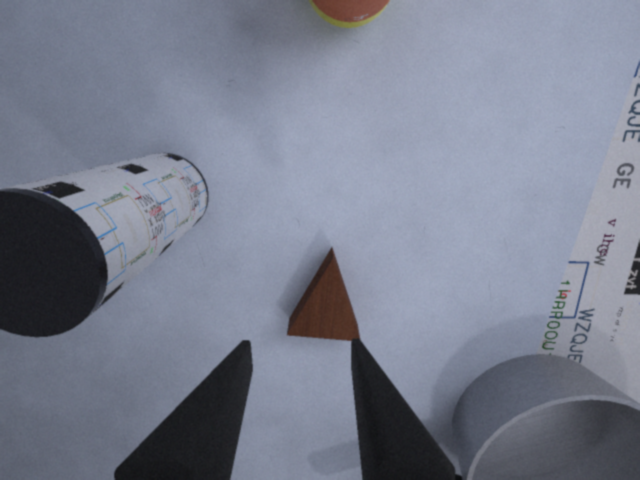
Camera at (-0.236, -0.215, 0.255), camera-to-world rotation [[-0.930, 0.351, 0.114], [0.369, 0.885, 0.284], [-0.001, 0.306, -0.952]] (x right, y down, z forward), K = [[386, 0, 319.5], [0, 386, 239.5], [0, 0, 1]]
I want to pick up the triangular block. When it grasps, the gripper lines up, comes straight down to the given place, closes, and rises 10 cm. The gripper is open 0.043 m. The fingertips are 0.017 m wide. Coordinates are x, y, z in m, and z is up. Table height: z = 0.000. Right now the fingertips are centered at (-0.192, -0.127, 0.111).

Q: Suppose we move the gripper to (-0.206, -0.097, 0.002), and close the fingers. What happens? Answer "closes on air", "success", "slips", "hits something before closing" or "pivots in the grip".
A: hits something before closing

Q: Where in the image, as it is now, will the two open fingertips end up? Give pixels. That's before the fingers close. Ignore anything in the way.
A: (312, 292) and (372, 291)

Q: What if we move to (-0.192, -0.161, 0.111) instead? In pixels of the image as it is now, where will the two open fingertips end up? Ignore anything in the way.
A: (216, 288) and (322, 286)

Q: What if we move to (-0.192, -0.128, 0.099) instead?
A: (254, 337) and (347, 336)
